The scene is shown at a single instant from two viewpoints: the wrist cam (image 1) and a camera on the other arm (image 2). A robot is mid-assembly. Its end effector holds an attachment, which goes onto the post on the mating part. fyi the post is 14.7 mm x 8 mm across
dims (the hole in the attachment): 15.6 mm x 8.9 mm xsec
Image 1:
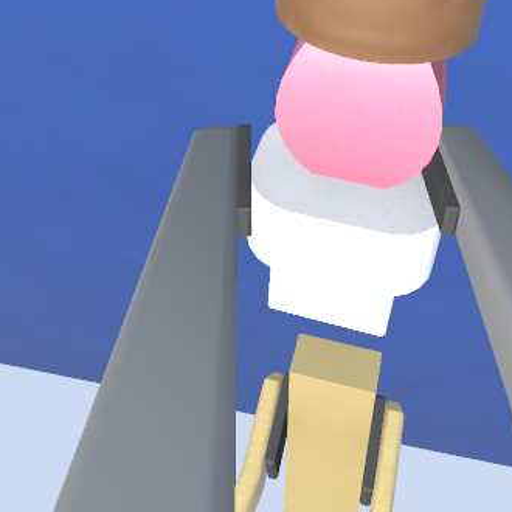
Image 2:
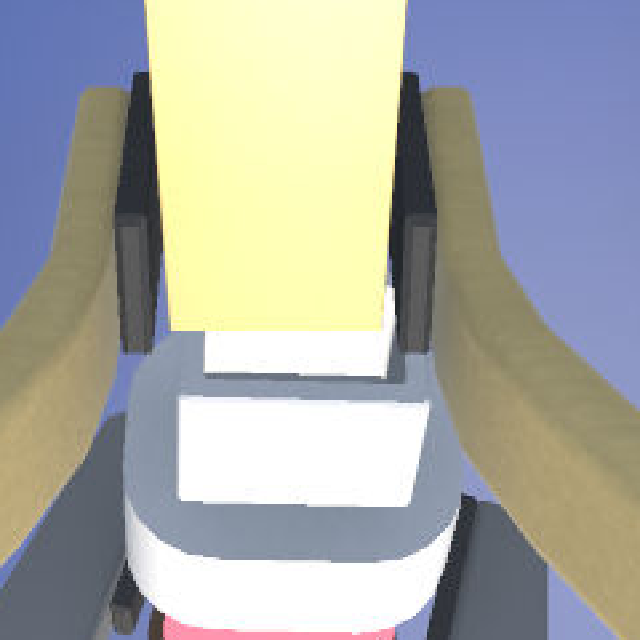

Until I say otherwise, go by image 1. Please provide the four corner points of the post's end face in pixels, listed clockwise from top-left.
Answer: [299, 333], [382, 352], [376, 393], [289, 371]
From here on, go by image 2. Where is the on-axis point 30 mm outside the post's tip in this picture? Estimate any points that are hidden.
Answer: [275, 495]
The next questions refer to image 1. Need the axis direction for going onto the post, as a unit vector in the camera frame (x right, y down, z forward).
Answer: [0.02, 0.82, 0.57]
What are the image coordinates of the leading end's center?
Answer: [331, 292]
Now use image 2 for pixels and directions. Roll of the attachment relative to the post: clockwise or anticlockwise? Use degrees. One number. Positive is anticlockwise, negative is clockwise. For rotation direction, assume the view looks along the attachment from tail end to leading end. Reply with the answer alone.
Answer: 0
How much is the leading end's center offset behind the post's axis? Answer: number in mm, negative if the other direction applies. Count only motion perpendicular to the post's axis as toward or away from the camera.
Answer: 4.3
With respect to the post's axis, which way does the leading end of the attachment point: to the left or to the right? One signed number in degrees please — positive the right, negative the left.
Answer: 3
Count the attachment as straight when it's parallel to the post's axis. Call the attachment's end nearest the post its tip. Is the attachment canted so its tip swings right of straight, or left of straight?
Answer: Right
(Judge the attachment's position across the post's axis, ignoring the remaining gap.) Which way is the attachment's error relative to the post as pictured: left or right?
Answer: Right
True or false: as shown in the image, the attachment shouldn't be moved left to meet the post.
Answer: False
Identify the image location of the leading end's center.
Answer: [304, 331]
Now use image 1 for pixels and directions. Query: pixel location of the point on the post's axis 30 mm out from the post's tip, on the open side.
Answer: [347, 240]
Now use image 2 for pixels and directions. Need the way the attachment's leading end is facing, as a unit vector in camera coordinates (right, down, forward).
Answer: [0.05, -0.73, -0.68]
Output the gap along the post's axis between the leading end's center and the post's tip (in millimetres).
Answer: 12.4 mm
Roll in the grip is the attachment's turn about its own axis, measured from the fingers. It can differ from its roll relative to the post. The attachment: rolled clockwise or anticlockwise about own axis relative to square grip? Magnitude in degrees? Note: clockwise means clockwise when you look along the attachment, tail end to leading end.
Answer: Clockwise, 16°
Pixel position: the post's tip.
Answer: [275, 283]
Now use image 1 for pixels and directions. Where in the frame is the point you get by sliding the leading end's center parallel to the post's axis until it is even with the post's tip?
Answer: [327, 338]
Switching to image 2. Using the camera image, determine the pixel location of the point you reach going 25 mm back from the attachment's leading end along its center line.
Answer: [287, 492]
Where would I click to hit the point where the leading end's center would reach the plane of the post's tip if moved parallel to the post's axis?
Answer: [306, 234]
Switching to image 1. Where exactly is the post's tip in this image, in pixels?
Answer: [336, 361]
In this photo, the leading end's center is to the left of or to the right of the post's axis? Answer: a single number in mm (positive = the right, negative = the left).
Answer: -1.8
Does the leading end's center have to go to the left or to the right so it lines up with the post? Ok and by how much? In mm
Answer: Right, 1.8 mm
